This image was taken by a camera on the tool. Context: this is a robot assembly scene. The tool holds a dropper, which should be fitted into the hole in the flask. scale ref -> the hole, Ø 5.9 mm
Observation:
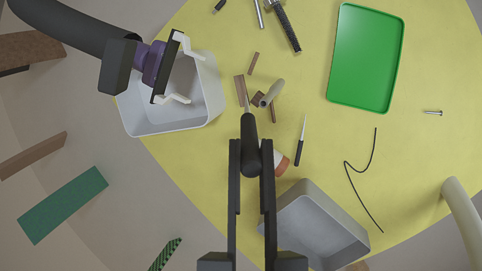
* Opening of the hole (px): (263, 103)
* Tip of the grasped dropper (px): (246, 95)
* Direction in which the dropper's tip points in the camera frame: [0.00, -0.47, 0.88]
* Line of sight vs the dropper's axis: 17°
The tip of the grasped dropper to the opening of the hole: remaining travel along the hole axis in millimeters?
Unclear at this size: about 5 to 27 mm. A closer look would settle it.
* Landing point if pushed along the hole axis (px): (252, 91)
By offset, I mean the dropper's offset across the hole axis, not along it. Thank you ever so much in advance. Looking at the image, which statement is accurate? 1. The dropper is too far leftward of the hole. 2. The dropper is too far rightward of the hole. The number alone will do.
1
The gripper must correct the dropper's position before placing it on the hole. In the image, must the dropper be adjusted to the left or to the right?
To the right
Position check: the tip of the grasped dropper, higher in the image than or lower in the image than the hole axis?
Higher
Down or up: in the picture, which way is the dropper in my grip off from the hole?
up
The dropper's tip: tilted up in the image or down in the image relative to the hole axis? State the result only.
Up
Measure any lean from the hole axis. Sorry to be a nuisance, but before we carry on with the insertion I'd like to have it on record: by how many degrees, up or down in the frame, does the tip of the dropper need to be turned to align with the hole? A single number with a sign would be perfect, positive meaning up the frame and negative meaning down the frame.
-6°
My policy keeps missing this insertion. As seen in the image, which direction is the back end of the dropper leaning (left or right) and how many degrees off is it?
Right, 16 degrees
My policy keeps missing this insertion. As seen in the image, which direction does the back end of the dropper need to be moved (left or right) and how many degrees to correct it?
Left, 16 degrees
